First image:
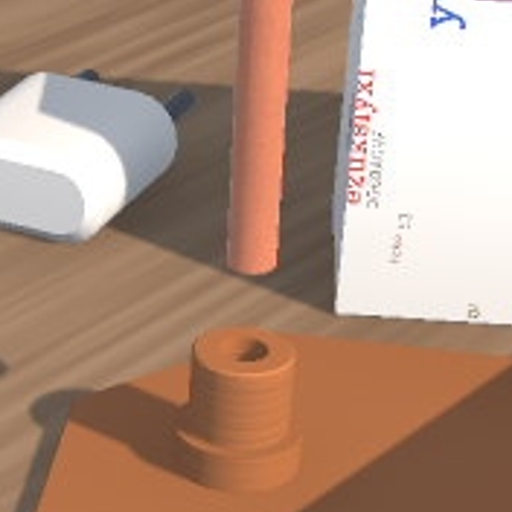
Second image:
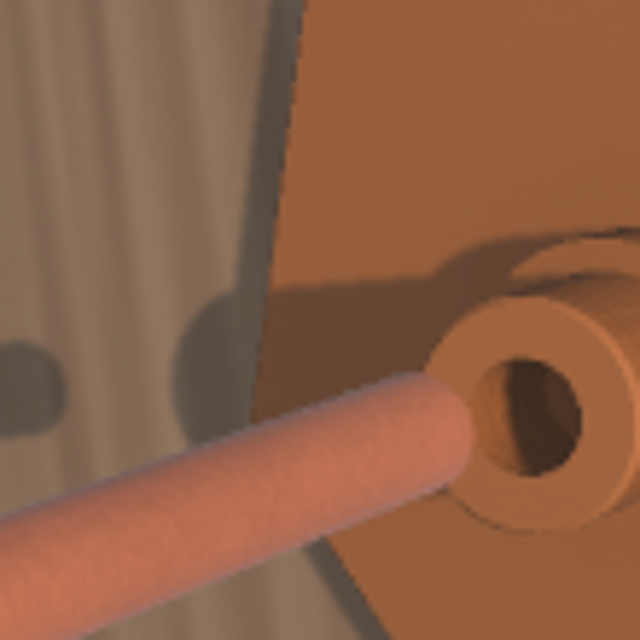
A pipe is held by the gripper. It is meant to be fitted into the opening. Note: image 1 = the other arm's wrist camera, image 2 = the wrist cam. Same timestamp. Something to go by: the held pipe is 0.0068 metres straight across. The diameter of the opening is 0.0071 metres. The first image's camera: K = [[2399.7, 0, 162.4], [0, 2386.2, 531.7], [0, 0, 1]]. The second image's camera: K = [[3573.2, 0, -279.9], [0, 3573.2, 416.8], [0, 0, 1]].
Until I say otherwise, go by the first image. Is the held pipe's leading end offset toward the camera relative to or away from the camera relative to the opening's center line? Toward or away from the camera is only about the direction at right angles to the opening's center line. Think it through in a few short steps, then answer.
The first image: tip at [251, 263], opening at [243, 349]
The second image: tip at [417, 432], opening at [524, 417]
Let g be the gap along the axis, d the offset away from the first image's camera, and s the offset to the right in the first image
s ≈ 0.2 mm
In the first image it looks 11.9 mm out along the axis: 0.88 g + 0.48 d = 11.9
In the second image it looks -1.4 mm across the axis (down is positive): -0.96 d - 0.29 s = -1.4
Solving: g = 12.8 mm, d = 1.4 mm
Answer: away
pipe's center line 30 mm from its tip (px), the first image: [262, 55]
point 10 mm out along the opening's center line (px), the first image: [248, 285]
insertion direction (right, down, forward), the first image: [-0.05, 0.84, 0.54]
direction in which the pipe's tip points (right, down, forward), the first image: [-0.03, 0.84, 0.54]
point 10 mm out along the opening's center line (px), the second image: [451, 445]
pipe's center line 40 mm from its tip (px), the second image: [36, 578]
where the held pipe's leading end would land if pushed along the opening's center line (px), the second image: [512, 397]
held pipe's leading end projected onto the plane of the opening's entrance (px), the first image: [245, 344]
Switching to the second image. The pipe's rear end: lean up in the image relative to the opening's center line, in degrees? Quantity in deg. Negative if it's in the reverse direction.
0
